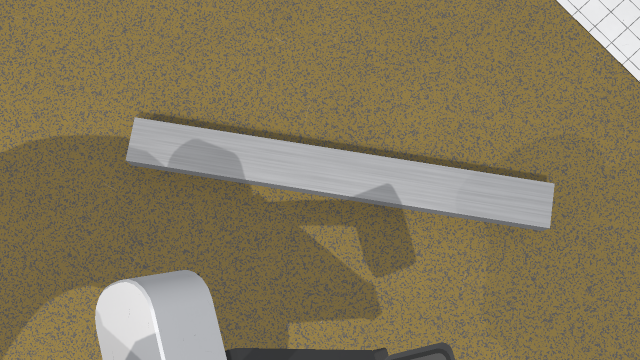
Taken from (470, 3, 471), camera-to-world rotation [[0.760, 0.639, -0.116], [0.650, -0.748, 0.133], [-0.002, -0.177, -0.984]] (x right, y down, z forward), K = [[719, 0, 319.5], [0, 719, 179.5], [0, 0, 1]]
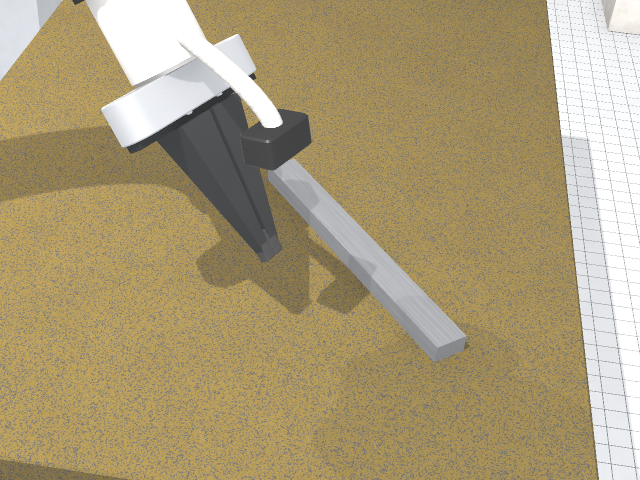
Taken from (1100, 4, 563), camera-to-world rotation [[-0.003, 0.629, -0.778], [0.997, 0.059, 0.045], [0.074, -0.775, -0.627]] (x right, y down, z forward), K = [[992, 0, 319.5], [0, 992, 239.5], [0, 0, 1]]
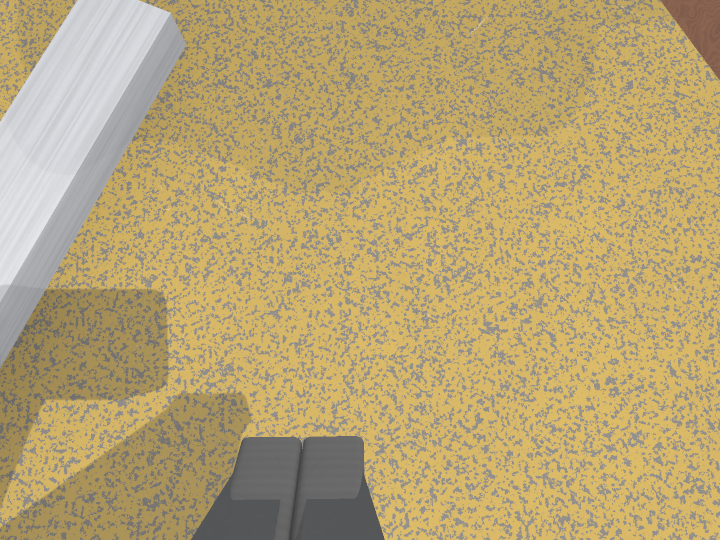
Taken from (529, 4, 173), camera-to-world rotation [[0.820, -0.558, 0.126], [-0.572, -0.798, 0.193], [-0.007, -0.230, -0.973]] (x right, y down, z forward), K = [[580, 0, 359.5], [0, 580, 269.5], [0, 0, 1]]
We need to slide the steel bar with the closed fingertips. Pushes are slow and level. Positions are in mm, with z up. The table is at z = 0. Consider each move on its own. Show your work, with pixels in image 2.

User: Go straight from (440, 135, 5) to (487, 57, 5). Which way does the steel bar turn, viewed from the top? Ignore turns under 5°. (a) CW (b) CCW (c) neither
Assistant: Center of mass: (357, 250)
Path: (423, 269) to (335, 300)
Looking along the push, its line passes 45 mm left of the center of mass.
Pushing on the left turns it clockwise.
Answer: a

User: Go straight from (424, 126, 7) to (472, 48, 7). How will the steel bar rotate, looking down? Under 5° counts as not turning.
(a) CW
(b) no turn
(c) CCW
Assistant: Center of mass: (357, 250)
Path: (412, 255) to (324, 286)
Looking along the push, its line passes 27 mm left of the center of mass.
Pushing on the left turns it clockwise.
Answer: a

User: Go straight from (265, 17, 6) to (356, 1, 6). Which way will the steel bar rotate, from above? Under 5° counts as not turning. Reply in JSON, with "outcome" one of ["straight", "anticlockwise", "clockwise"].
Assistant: Center of mass: (357, 250)
Path: (293, 148) to (274, 201)
Looking along the push, its line passes 86 mm right of the center of mass.
Pushing on the right turns it counterclockwise.
Answer: {"outcome": "anticlockwise"}
